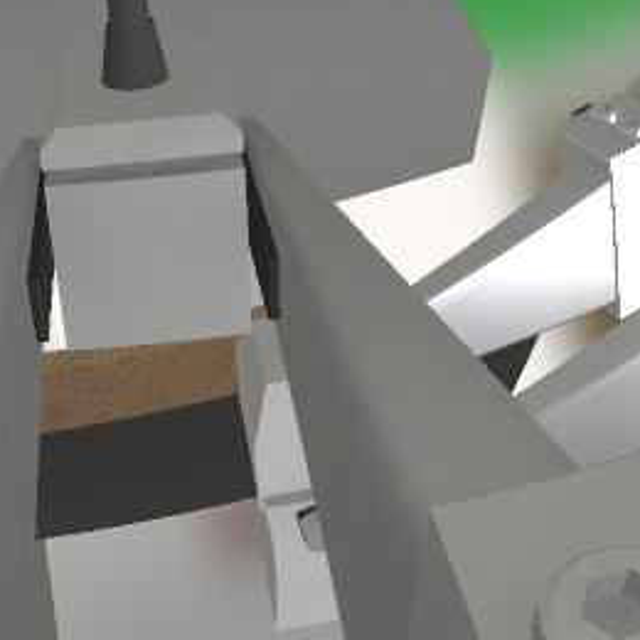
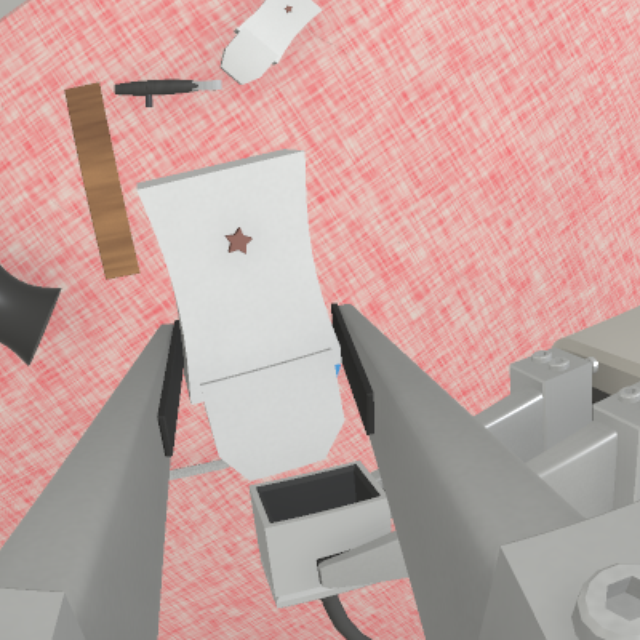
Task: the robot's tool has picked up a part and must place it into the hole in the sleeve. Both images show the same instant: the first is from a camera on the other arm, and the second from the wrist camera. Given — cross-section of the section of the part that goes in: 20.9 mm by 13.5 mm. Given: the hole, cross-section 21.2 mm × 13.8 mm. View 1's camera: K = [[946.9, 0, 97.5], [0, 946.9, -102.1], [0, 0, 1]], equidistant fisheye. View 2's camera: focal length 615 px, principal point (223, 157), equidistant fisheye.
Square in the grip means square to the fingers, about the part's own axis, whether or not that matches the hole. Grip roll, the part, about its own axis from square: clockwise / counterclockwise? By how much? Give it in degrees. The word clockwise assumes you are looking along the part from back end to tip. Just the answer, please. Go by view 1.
9.5° counterclockwise
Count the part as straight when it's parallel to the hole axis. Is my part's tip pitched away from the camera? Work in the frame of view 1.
No.
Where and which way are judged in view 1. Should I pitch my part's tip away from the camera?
Yes.
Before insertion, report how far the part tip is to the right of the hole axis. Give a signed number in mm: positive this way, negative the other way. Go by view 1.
+15.9
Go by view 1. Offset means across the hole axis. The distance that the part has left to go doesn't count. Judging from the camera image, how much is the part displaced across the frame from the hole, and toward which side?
15.9 mm toward the right
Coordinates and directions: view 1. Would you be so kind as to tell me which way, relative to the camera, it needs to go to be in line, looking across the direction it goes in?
Toward the camera
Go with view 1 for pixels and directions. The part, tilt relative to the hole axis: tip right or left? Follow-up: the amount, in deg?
3.1° left
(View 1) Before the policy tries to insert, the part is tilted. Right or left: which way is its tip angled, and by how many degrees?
Left, 3.1 degrees
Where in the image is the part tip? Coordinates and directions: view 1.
(290, 345)
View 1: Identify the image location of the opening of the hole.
(153, 275)
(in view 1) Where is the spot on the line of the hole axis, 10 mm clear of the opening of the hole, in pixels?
(160, 346)
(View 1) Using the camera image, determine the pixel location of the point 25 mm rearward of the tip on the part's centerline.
(298, 465)
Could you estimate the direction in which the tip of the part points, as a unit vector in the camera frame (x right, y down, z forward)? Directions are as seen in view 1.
[-0.16, -0.96, -0.25]
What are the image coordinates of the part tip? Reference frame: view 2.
(282, 458)
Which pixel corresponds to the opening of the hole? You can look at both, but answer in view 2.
(316, 492)
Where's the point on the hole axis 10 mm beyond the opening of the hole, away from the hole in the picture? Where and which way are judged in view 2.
(311, 452)
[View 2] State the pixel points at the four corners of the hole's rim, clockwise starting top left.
(260, 488), (353, 466), (374, 495), (273, 520)
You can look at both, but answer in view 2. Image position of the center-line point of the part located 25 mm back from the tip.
(253, 330)
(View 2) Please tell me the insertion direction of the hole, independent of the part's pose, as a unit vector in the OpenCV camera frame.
[0.14, 0.99, -0.01]
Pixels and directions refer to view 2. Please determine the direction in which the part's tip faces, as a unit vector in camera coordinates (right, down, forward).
[0.22, 0.97, 0.07]
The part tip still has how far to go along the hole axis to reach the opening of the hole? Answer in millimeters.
19.1 mm
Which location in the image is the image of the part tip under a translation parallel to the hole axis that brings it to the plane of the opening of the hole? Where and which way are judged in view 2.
(293, 544)
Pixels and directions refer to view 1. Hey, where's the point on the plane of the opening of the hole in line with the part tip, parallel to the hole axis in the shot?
(288, 220)
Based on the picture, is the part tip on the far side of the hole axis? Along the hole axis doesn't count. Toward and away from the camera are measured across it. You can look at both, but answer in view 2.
No
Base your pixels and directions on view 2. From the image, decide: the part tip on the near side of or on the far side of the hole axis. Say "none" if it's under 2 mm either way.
Near side
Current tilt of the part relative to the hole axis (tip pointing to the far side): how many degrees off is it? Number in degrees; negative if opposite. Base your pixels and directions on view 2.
+4.4
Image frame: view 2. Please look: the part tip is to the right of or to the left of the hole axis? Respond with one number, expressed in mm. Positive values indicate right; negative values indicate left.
-5.6
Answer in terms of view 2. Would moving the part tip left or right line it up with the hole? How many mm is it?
5.6 mm right
